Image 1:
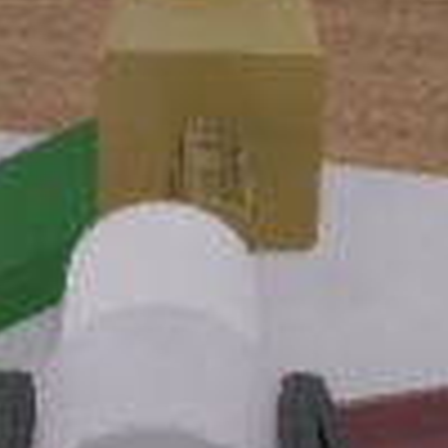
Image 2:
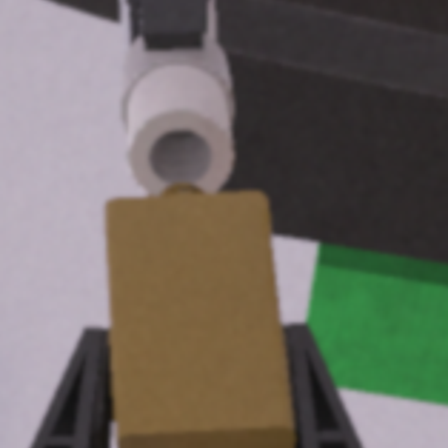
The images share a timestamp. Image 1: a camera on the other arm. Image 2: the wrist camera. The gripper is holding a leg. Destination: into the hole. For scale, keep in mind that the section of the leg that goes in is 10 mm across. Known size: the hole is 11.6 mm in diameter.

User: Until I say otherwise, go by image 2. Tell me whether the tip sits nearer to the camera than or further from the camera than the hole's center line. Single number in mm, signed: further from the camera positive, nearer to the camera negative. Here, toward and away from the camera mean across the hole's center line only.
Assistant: 5.2

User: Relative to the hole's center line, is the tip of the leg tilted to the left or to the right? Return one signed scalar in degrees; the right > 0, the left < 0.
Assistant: -0.5
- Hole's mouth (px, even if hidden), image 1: [161, 282]
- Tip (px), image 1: [211, 241]
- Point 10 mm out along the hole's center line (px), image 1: [163, 234]
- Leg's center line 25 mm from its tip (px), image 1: [210, 138]
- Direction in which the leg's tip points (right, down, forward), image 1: [-0.01, 0.58, -0.81]
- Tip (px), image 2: [182, 205]
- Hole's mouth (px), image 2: [180, 157]
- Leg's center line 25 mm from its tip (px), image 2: [188, 278]
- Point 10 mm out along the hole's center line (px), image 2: [182, 182]
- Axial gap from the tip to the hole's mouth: 8.6 mm
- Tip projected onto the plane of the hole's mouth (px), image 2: [181, 183]
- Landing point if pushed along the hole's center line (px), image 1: [211, 282]

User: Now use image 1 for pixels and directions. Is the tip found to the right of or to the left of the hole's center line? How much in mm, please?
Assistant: 5.2 mm right

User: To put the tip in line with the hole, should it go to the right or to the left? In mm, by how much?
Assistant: 5.2 mm left
